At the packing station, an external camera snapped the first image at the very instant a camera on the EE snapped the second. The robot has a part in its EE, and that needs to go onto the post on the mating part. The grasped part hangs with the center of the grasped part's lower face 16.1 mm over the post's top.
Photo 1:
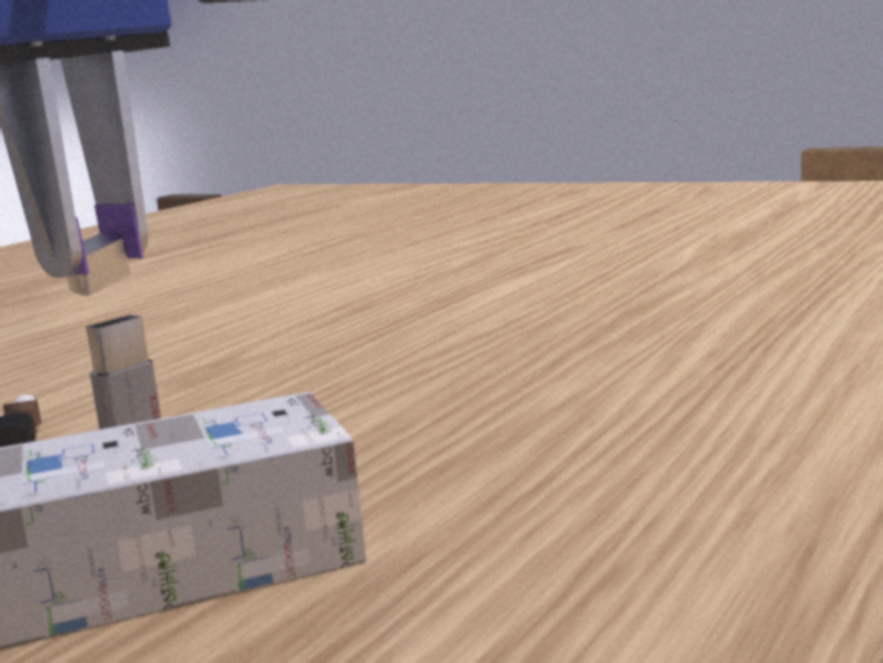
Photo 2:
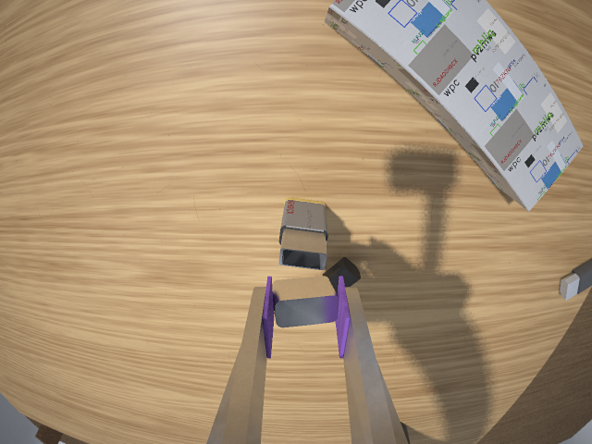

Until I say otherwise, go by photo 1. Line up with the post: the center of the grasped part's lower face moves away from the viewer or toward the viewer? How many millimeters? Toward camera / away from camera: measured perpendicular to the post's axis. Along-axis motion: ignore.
4 mm toward
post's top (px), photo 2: (302, 259)
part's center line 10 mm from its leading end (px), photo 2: (304, 303)
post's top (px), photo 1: (114, 321)
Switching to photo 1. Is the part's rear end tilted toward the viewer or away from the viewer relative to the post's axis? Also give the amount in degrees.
14.4 degrees toward
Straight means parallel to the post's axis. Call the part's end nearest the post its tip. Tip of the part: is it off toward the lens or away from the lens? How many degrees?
Away from the lens, 14.4°
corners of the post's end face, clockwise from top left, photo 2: (280, 247), (327, 253), (324, 270), (278, 265)
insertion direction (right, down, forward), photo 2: [0.02, -0.48, 0.87]
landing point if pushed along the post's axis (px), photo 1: (106, 320)
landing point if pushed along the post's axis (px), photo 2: (301, 268)
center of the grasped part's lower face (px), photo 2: (300, 290)
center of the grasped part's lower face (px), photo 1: (100, 281)
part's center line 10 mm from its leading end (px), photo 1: (95, 259)
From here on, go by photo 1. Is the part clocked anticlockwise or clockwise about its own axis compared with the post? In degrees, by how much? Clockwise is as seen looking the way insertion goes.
7.4 degrees anticlockwise
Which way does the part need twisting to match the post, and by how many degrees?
Clockwise, 7.4°
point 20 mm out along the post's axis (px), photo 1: (106, 273)
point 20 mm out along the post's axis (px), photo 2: (301, 287)
